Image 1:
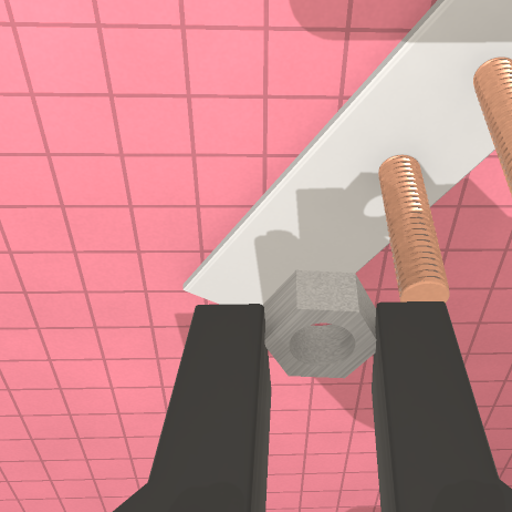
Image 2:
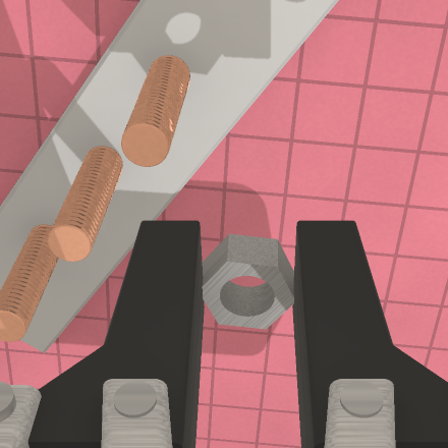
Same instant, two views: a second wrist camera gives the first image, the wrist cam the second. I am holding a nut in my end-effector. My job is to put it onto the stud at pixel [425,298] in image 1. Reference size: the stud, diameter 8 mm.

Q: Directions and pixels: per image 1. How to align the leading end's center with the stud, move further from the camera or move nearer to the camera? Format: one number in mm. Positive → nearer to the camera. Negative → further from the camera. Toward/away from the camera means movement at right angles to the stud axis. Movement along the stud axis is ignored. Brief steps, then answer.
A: Image 1: leading end at (320, 304), stud at (425, 298)
Image 2: leading end at (248, 267), stud at (144, 146)
Let g be the gap along the axis, d the offset away from image 1's camera, and s the offset to the right in image 1
s ≈ -14.9 mm
In image 1 it looks -1.7 mm out along the axis: 0.79 g + 0.61 d + 0.05 s = -1.7
In image 2 it looks 12.1 mm out along the axis: 0.48 g - 0.76 d + 0.43 s = 12.1
Solving: g = 11.8 mm, d = -16.9 mm
So: -16.9
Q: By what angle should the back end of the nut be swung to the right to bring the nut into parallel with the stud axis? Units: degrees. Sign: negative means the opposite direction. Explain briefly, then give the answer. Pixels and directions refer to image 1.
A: Leading end at (320, 304)
10 mm back along its center line: (323, 365)
If it were straight, that would be at (325, 369)
The difference has a component of 1.0 px to the left
At about 8.24 px/mm, that's 1.0 / 8.24 = 0.1 mm
Its back end leans asin(0.1 / 10) = 1° that way, so its leading end points to the right
So: 1
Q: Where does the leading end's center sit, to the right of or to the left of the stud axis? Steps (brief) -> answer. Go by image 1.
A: Leading end at (320, 304), stud at (425, 298)
Gap along the axis ≈ 11.7 mm
Pushed straight on, it lands at (314, 239)
Its miss has a component of 100.5 px to the left
Scale that way ≈ 6.74 px/mm
Offset = 100.5 / 6.74 = 14.9 mm
So: left
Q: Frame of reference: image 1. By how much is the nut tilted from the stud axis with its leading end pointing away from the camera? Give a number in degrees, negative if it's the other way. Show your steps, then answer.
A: Leading end at (320, 304)
10 mm back along its center line: (323, 365)
If it were straight, that would be at (325, 369)
The difference has a component of 3.8 px nearer to the camera
At about 4.65 px/mm, that's 3.8 / 4.65 = 0.8 mm
Its back end leans asin(0.8 / 10) = 5° that way, so its leading end points further from the camera
So: 5
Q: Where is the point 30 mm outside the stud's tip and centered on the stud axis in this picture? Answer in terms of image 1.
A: (462, 480)
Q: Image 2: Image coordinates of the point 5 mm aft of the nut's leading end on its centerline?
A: (247, 288)
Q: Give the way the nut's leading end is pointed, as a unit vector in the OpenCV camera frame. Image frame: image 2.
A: [0.03, -0.63, 0.78]
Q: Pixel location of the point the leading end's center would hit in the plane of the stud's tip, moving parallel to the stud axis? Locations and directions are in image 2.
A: (252, 226)
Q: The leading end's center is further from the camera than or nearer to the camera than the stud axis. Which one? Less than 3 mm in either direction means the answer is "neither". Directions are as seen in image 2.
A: further
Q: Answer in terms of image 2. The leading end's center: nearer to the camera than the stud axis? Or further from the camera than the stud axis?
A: further
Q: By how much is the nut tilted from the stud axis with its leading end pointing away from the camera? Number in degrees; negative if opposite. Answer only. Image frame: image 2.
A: -4
